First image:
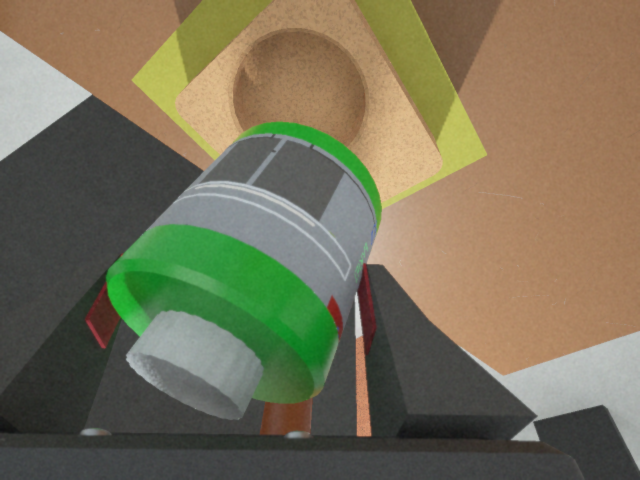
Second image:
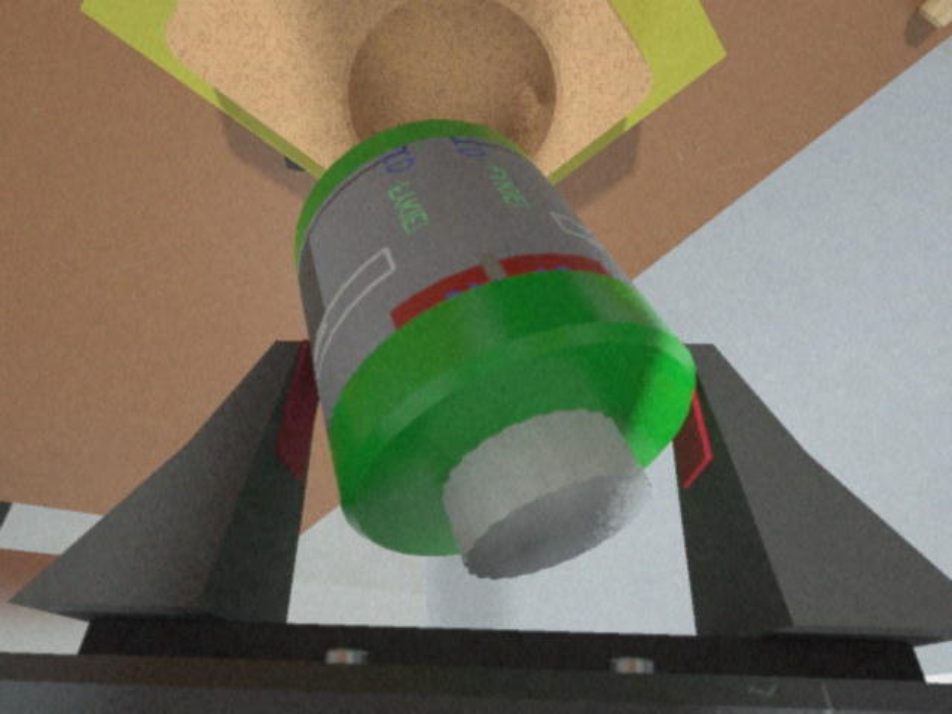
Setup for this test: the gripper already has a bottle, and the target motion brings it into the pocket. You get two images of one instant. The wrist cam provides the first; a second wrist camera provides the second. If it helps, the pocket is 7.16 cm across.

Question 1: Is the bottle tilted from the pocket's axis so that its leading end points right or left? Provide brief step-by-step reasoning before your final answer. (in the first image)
Leading end at (301, 197)
50 mm back along its center line: (241, 294)
If it were straight, that would be at (284, 296)
The difference has a component of 42.9 px left
At about 3.32 px/mm, that's 42.9 / 3.32 = 12.9 mm
Its back end leans asin(12.9 / 50) = 15° that way, so its leading end points right
=> Right
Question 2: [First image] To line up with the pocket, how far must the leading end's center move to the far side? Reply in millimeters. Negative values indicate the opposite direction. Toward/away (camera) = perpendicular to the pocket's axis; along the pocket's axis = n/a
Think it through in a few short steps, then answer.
The first image: leading end at (301, 197), pocket at (298, 108)
The second image: leading end at (426, 245), pocket at (453, 113)
Let g be the gap along the axis, d the offset away from the first image's camera, and s the offset to the right in the first image
s ≈ 9.6 mm
In the first image it looks 31.8 mm out along the axis: 0.4 g + 0.92 d - 0.05 s = 31.8
In the second image it looks 30.3 mm out along the axis: 0.48 g - 0.87 d - 0.13 s = 30.3
Solving: g = 72.3 mm, d = 3.6 mm
=> -3.6
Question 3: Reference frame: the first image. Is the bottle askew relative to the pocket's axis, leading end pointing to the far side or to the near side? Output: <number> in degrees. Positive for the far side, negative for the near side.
-7
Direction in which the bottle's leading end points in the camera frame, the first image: [0.34, -0.69, 0.64]
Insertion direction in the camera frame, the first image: [0.07, -0.68, 0.73]
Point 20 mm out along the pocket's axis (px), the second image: (455, 146)
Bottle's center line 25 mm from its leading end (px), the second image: (456, 308)
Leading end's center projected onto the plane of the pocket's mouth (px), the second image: (426, 99)
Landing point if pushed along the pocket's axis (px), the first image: (314, 119)
